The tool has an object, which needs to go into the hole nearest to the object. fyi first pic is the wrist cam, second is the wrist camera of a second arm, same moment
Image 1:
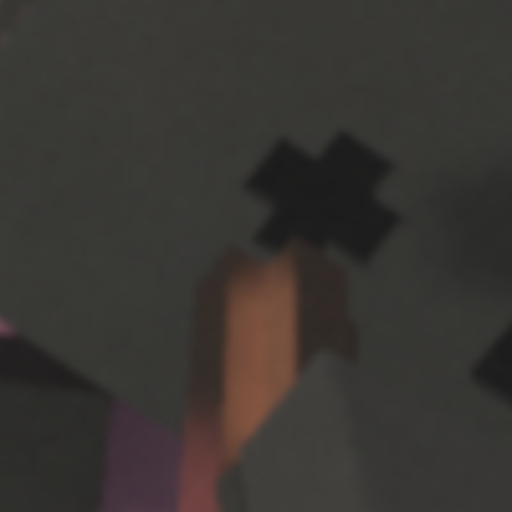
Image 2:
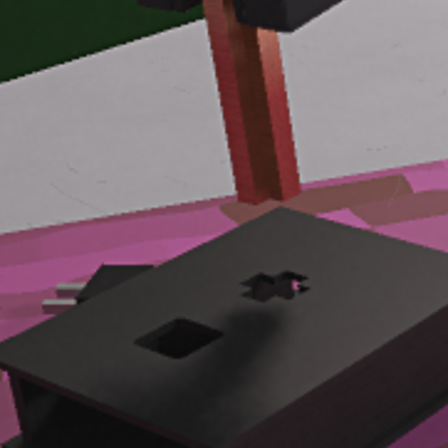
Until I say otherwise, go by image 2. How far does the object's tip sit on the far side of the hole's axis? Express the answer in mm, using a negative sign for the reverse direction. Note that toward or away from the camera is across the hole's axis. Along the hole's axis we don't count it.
3.8
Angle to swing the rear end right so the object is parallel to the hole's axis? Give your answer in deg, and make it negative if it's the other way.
3
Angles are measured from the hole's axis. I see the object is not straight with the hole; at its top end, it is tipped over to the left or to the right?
It is tipped to the left.
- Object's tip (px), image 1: (275,305)
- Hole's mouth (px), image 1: (324,204)
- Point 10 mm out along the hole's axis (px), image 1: (324,261)
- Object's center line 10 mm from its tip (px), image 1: (274,378)
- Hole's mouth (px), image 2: (274,286)
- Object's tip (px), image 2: (269,192)
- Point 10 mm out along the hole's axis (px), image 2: (269,238)
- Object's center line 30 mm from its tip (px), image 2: (243,33)
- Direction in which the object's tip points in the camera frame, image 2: [0.08, 0.84, 0.54]
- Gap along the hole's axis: 17.7 mm
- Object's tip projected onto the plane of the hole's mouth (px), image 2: (278,277)
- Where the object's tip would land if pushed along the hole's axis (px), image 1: (278,200)
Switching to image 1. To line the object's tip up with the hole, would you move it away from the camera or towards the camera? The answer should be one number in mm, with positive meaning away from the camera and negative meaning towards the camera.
0.2
